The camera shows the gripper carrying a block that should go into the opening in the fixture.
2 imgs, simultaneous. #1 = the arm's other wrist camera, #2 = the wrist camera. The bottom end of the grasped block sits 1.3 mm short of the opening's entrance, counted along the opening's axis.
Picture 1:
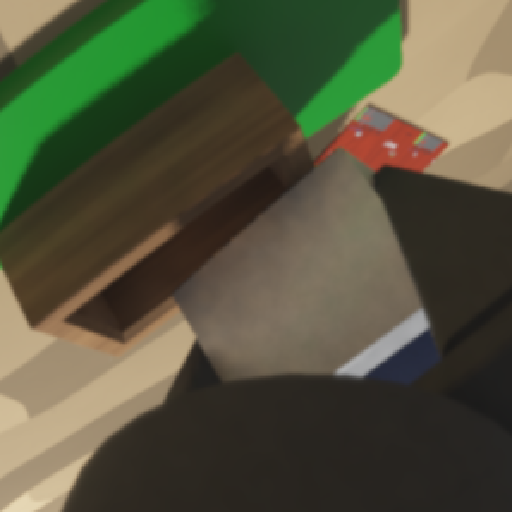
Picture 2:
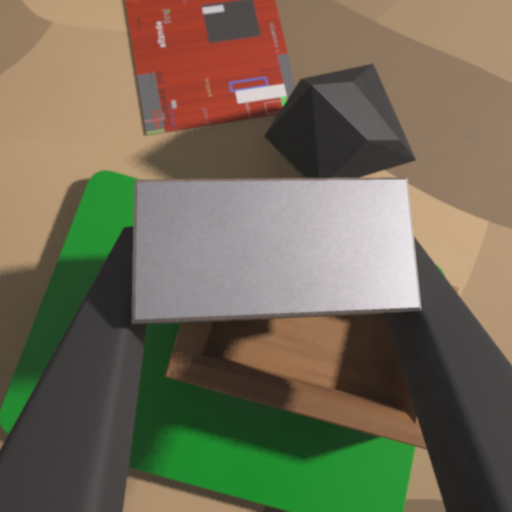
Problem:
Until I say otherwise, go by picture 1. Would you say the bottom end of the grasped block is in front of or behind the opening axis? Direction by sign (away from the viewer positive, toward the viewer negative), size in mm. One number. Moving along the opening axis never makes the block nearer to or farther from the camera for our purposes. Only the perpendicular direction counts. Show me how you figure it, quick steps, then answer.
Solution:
Leading end at (275, 229), opening at (194, 259)
Gap along the axis ≈ 1.3 mm
Pushed straight in, it lands at (272, 225)
Its miss has a component of 17.4 px away from the viewer
Scale that way ≈ 1.71 px/mm
Offset = 17.4 / 1.71 = 10.2 mm
Answer: 10.2
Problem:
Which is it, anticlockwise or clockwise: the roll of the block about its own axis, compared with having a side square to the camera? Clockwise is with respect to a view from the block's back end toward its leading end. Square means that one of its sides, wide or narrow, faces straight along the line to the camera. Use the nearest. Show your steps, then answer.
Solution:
Across its leading end, its midline runs from (202, 293) to (357, 160)
Square to the camera, that would run from (188, 289) to (363, 171)
So it's rolled about 18° anticlockwise
Answer: anticlockwise
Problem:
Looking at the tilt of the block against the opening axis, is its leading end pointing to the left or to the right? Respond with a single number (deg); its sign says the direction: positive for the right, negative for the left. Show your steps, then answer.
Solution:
Leading end at (275, 229)
30 mm back along its center line: (343, 330)
If it were straight, that would be at (347, 327)
The difference has a component of 5.2 px to the left
At about 4.35 px/mm, that's 5.2 / 4.35 = 1.2 mm
Its back end leans asin(1.2 / 30) = 2° that way, so its leading end points to the right
Answer: 2
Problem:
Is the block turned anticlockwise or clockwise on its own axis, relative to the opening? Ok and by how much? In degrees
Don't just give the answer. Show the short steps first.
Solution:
Across its leading end, its midline runs from (202, 293) to (357, 160)
Matched to the opening, that would run from (187, 288) to (364, 171)
So it's rolled about 18° anticlockwise
Answer: anticlockwise, 18 degrees
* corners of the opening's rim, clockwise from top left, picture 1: (72, 317), (280, 162), (302, 209), (127, 338)
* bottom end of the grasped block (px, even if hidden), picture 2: (259, 268)
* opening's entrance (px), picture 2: (318, 330)
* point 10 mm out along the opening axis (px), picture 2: (325, 330)
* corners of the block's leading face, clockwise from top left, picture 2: (158, 223), (352, 219), (359, 312), (157, 321)
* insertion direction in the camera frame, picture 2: [-0.09, 0.23, 0.97]
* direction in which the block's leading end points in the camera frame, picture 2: [-0.13, 0.22, 0.97]
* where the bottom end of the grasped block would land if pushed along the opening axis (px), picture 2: (259, 268)
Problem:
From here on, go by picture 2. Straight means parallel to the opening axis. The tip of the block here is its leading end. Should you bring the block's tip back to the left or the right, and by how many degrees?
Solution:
The right, 2°
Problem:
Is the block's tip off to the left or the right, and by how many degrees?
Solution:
The left, 2°
